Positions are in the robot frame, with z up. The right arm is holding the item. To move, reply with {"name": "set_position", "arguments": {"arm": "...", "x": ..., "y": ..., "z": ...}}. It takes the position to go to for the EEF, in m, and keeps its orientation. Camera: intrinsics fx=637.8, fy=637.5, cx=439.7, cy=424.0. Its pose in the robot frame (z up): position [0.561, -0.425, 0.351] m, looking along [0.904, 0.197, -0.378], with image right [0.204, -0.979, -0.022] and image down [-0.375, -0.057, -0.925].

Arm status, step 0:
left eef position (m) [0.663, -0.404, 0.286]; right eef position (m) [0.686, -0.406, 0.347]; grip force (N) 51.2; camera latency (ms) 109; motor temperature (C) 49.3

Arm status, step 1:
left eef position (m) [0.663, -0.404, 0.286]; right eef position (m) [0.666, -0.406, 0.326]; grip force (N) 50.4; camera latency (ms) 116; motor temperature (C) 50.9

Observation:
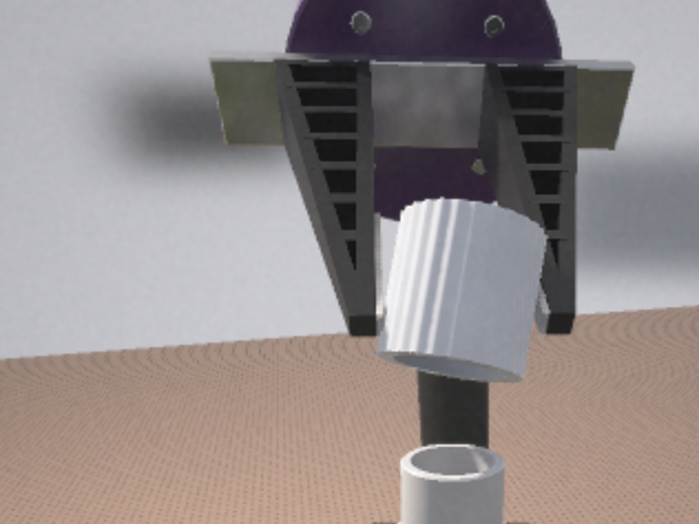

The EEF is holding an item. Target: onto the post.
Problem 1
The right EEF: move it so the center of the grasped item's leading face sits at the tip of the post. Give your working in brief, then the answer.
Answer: Now at [0.666, -0.406, 0.326]
Move by [-0.006, -0.002, -0.015]
x: 0.666 - 0.006 = 0.660
y: -0.406 - 0.002 = -0.408
z: 0.326 - 0.015 = 0.311
So: {"name": "set_position", "arguments": {"arm": "right", "x": 0.660, "y": -0.408, "z": 0.311}}
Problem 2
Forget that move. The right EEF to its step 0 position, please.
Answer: {"name": "set_position", "arguments": {"arm": "right", "x": 0.686, "y": -0.406, "z": 0.347}}
